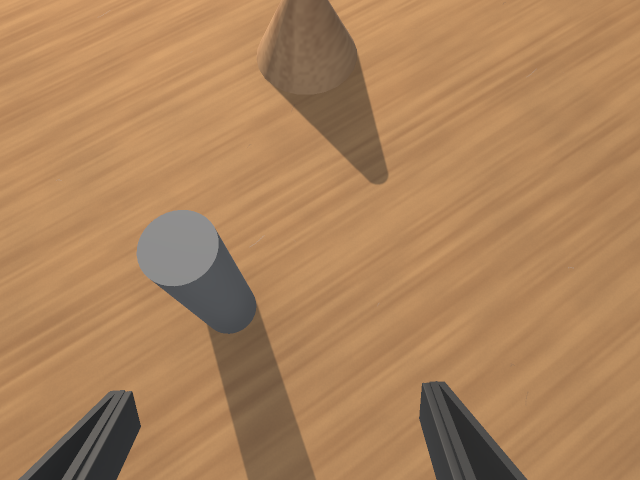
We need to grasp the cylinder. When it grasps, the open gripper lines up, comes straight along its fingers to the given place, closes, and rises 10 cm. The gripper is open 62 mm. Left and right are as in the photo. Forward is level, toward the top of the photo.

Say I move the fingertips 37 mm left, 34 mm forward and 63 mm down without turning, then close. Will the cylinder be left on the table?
Yes

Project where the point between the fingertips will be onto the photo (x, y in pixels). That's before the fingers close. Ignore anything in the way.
(201, 312)

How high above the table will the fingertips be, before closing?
49 mm

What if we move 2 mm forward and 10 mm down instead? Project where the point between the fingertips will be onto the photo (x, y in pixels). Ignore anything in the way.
(284, 395)

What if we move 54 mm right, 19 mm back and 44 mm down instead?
(474, 476)
